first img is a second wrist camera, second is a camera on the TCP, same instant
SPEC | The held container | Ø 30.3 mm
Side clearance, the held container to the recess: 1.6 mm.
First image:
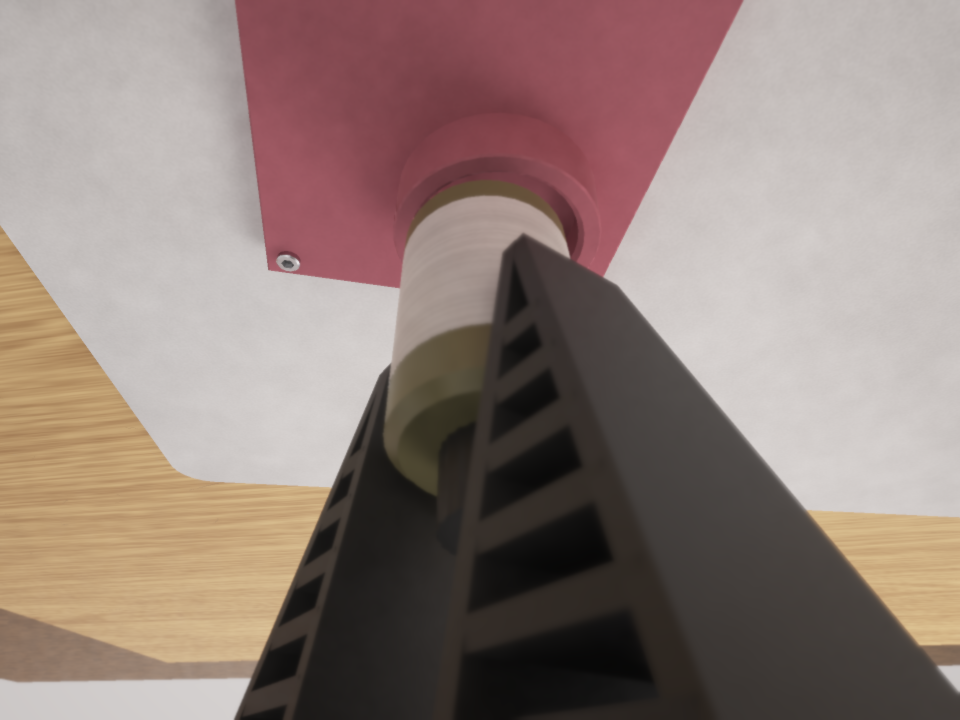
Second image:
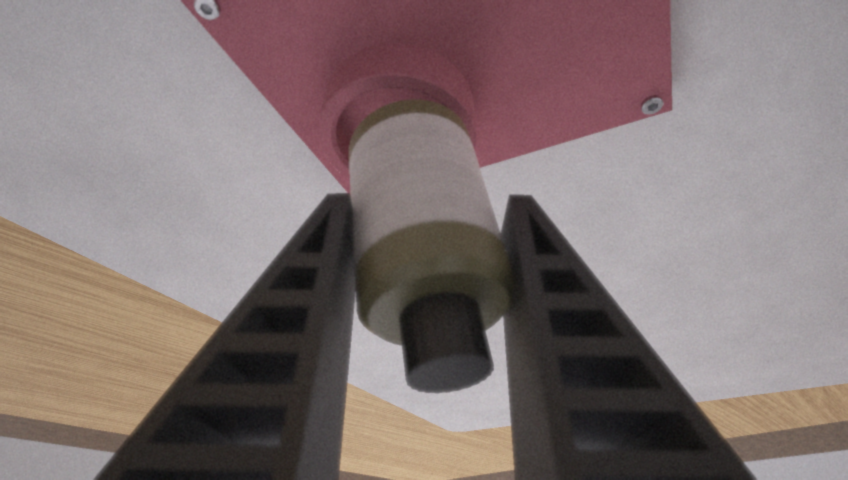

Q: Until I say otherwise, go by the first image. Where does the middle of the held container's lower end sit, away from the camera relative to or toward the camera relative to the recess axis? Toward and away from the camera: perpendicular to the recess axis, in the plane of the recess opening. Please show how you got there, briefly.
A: The first image: leading end at (485, 246), recess at (496, 242)
The second image: leading end at (409, 147), recess at (397, 142)
Let g be the gap along the axis, d the offset away from the first image's camera, and s the offset to the right in the first image
s ≈ -2.3 mm
In the first image it looks 0.7 mm out along the axis: 0.69 g + 0.73 d + 0.01 s = 0.7
In the second image it looks 3.1 mm across the axis (right is positive): -0.75 d + 0.66 s = 3.1
Solving: g = 7.6 mm, d = -6.2 mm
Final answer: Toward
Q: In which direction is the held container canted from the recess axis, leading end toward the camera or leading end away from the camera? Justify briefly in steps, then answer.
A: If it were straight, the held container would be seen about 44° from end-on
It's seen about 35° from end-on
Its tail end leans 44 - 35 = 9° toward the camera, so its leading end points away from the camera
Final answer: Away
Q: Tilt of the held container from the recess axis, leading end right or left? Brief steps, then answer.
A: Leading end at (485, 246)
20 mm back along its center line: (488, 315)
If it were straight, that would be at (484, 328)
The difference has a component of 4.1 px right
At about 5.87 px/mm, that's 4.1 / 5.87 = 0.7 mm
Its tail end leans asin(0.7 / 20) = 2° that way, so its leading end points left
Final answer: Left
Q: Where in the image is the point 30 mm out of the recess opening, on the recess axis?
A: (497, 360)
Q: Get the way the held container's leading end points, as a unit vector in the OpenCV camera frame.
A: [-0.02, -0.71, 0.71]
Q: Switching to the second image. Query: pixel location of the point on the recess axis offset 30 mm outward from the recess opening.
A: (391, 231)
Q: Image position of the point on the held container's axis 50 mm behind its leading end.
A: (440, 320)
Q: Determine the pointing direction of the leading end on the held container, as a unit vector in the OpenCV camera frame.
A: [-0.13, -0.76, 0.63]
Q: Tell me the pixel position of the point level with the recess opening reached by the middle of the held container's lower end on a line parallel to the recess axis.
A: (410, 127)
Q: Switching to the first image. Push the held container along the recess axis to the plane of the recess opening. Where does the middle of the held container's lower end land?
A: (485, 220)
